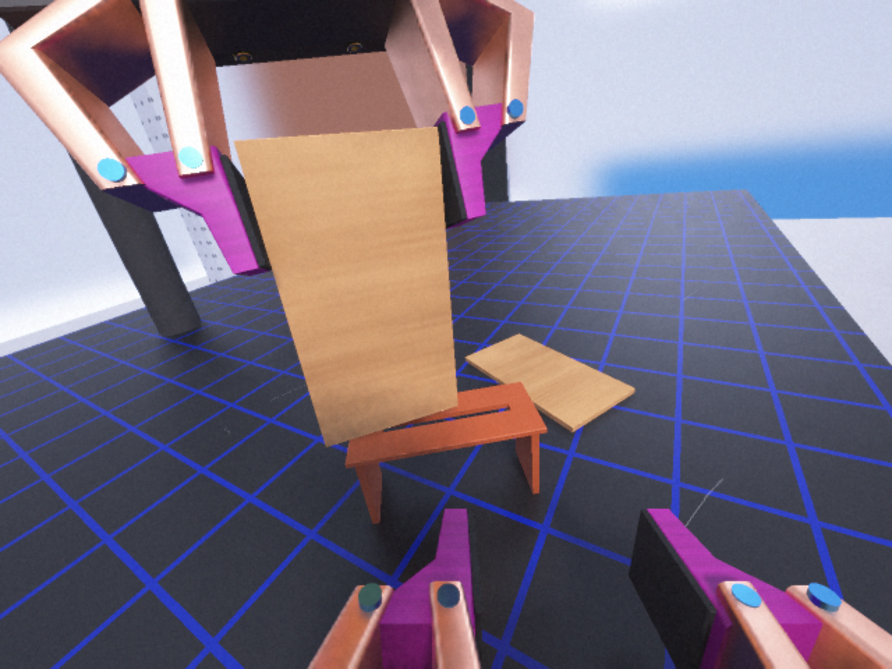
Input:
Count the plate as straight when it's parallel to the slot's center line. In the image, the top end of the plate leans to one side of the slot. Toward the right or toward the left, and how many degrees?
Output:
Toward the right, 3°

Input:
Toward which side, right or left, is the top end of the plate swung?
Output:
right

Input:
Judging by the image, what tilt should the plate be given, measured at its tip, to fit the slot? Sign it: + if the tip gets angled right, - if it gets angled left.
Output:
3°

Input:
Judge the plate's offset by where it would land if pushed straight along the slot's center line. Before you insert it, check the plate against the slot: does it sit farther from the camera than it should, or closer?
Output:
Closer

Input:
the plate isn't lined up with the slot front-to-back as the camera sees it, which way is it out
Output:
forward, toward the camera

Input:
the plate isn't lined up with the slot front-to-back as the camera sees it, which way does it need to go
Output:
back, away from the camera

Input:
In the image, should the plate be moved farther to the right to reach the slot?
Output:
Yes

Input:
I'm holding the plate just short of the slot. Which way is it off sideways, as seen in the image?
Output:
Left.

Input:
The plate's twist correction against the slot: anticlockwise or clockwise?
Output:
The twist correction is clockwise.

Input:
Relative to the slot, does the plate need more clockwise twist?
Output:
Yes.
